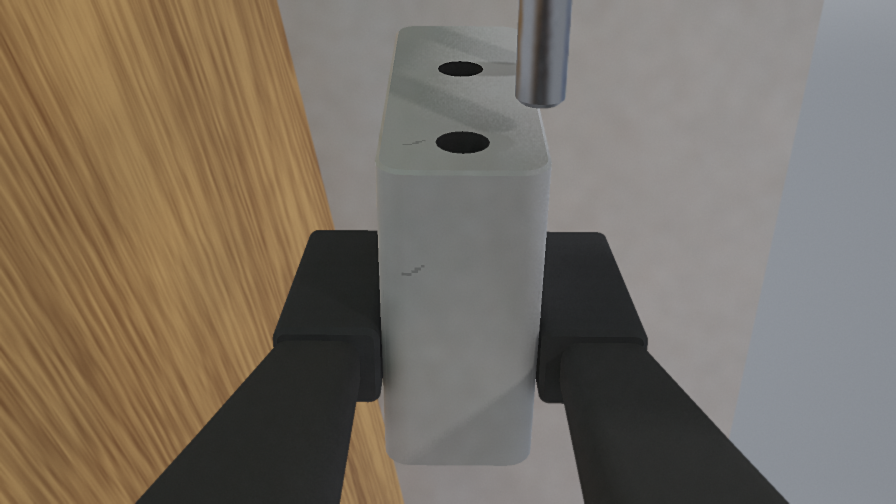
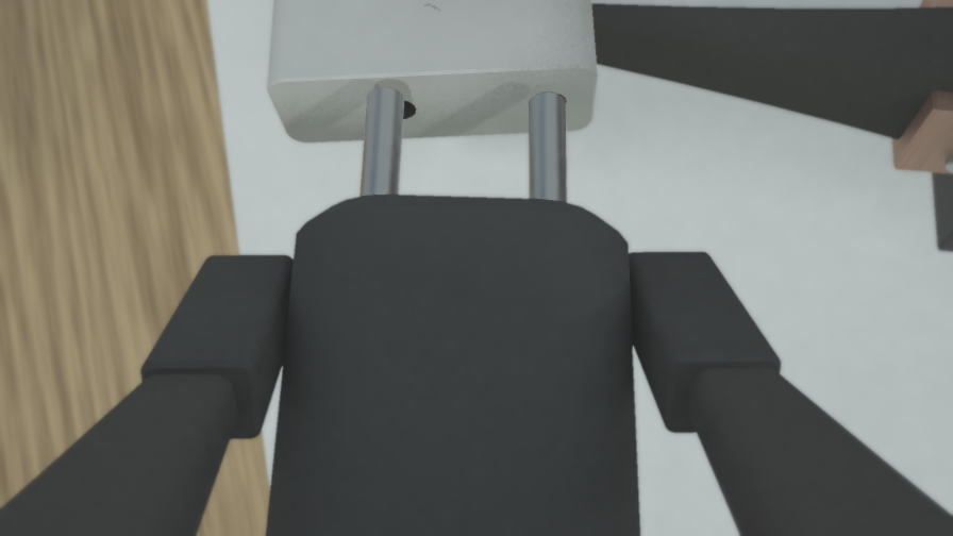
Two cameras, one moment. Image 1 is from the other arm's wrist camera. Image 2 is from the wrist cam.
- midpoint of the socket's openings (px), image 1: [461, 102]
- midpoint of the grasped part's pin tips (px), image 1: [539, 68]
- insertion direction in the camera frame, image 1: [-0.01, 0.86, 0.52]
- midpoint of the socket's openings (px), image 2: [472, 106]
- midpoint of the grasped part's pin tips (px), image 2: [466, 96]
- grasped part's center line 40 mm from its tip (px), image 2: [456, 432]
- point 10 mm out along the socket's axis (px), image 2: [473, 176]
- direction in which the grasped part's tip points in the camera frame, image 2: [0.02, -0.92, 0.38]
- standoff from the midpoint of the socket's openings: 3.3 mm
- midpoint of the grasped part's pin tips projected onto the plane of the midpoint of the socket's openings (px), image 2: [466, 72]
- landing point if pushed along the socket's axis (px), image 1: [537, 101]
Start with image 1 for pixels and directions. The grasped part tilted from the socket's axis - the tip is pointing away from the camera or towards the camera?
towards
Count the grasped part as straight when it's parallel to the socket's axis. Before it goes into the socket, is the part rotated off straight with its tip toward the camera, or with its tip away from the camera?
It's rotated with its tip toward the camera.
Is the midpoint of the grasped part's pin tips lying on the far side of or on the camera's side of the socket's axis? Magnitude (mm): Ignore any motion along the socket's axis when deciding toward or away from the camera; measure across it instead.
far side, 0.7 mm
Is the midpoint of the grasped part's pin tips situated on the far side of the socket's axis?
yes
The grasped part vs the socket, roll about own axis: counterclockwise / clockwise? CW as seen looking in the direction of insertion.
clockwise
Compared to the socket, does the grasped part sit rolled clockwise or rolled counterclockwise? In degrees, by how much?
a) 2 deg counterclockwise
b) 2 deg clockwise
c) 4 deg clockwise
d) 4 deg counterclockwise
c
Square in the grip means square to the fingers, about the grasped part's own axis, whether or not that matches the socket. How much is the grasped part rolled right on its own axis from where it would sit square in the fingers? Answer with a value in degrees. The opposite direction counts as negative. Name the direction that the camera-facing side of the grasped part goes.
0
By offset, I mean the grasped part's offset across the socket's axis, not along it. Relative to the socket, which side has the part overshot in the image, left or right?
Right
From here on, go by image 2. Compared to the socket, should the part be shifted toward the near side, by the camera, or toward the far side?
Toward the far side, 7.4 mm.
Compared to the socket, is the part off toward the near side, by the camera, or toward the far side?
Toward the near side, 7.4 mm.
